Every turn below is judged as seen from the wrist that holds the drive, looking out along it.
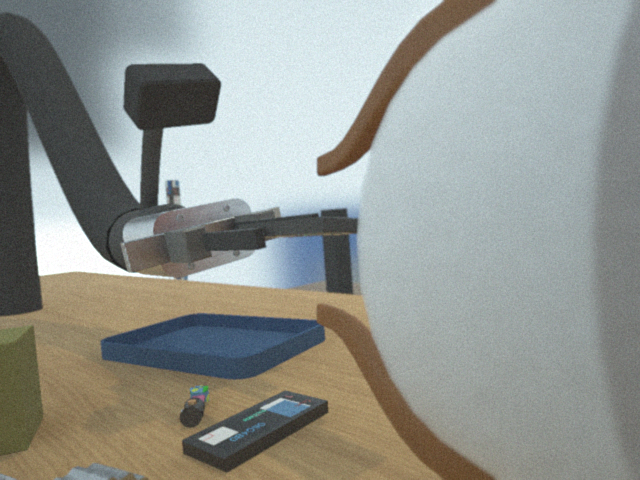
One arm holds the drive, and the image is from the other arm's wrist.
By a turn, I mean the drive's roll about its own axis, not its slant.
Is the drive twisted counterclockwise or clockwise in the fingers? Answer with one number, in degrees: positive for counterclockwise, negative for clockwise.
13
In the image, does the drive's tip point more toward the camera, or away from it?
Toward
